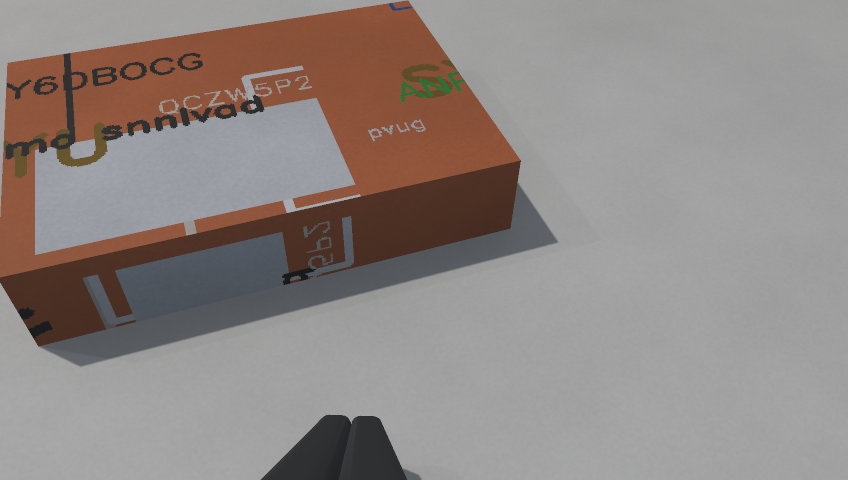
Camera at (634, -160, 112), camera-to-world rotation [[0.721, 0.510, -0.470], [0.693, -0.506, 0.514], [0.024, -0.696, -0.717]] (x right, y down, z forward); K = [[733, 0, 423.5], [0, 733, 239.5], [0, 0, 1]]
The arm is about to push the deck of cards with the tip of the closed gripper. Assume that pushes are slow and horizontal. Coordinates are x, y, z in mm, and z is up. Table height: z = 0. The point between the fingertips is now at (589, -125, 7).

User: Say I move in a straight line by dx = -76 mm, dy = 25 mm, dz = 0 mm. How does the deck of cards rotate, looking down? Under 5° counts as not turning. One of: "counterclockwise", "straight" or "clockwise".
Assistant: clockwise
